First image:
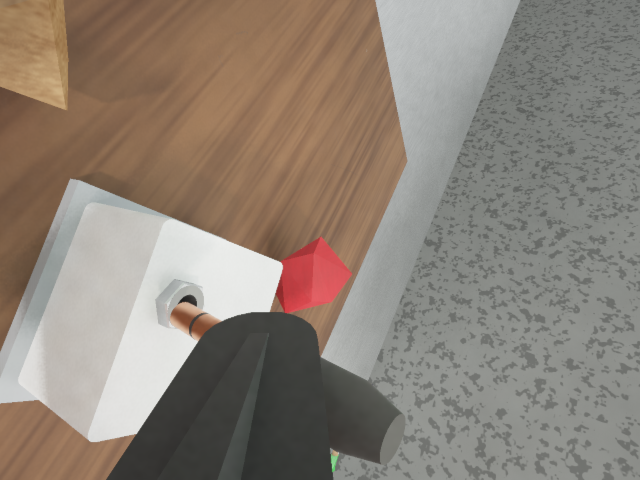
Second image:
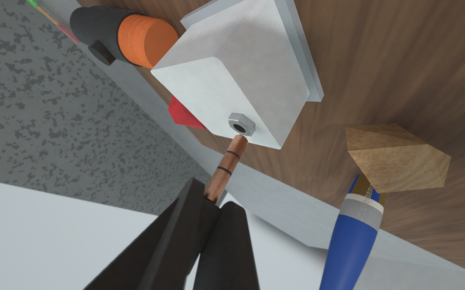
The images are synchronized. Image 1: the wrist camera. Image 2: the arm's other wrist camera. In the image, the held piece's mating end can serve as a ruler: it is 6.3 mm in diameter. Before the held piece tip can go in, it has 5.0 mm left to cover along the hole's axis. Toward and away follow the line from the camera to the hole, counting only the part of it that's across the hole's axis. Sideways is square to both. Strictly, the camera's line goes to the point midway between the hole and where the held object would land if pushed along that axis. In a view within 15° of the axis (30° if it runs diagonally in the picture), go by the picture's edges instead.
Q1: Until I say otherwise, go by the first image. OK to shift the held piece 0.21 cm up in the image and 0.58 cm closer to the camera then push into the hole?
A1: Not yet. That move goes the wrong way. Tilt the held piece's back end 5° up in the image and 7° farther from the camera, pivoting on its tip. Shift the held piece 0.21 cm up in the image and 0.58 cm farther from the camera. Then slide it straight in.
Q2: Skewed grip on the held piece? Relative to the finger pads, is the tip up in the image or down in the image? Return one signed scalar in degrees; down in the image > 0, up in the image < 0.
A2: 0
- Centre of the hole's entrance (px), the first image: [186, 306]
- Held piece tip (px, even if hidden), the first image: [180, 313]
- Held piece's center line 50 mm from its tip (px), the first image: [347, 412]
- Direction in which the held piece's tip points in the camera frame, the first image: [-0.76, -0.20, 0.62]
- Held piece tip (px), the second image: [242, 137]
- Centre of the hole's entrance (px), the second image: [239, 128]
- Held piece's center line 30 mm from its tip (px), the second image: [207, 202]
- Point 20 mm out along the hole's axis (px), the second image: [216, 165]
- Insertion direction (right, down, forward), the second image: [0.50, -0.81, 0.30]
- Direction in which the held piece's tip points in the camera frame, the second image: [0.44, -0.79, 0.43]
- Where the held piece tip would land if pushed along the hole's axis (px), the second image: [248, 128]
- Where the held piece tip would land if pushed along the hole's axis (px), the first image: [167, 308]
